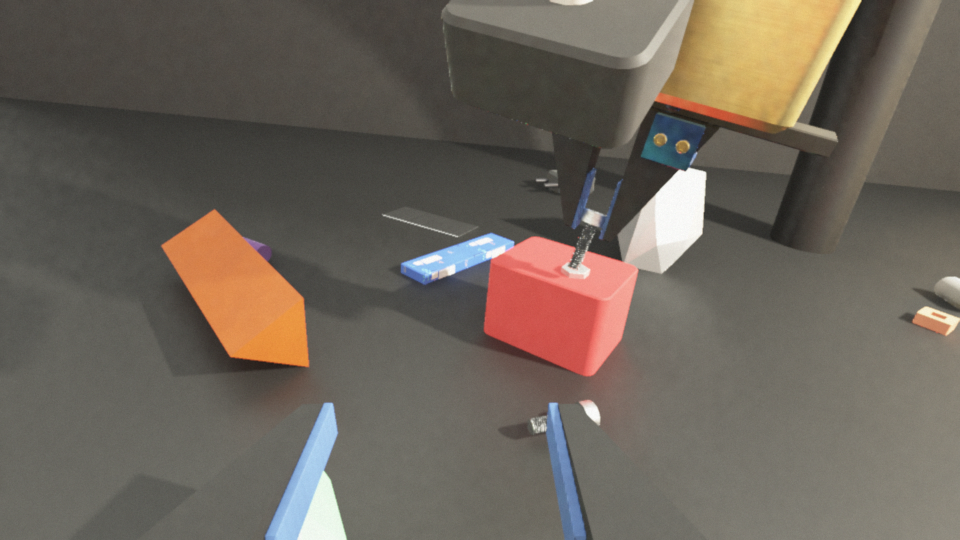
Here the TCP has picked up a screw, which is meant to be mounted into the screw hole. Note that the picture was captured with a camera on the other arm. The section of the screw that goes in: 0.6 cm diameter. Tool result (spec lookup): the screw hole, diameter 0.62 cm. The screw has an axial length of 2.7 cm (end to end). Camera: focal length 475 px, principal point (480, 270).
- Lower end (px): (573, 268)
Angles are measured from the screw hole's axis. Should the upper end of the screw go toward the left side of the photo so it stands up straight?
Yes
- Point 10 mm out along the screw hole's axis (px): (579, 247)
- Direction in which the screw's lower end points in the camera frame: [-0.34, 0.92, 0.21]
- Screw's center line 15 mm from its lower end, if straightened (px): (578, 237)
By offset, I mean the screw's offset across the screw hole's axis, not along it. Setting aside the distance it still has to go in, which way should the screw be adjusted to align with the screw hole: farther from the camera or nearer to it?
Farther
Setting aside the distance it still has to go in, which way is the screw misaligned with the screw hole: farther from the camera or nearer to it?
Nearer
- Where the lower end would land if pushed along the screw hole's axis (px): (571, 274)
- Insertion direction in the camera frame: [-0.08, 0.90, 0.42]
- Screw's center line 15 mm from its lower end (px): (586, 237)
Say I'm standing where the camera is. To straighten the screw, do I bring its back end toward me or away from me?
Toward
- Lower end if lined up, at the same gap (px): (576, 261)
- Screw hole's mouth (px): (575, 267)
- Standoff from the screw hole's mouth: 3.1 mm
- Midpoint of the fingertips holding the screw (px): (589, 231)
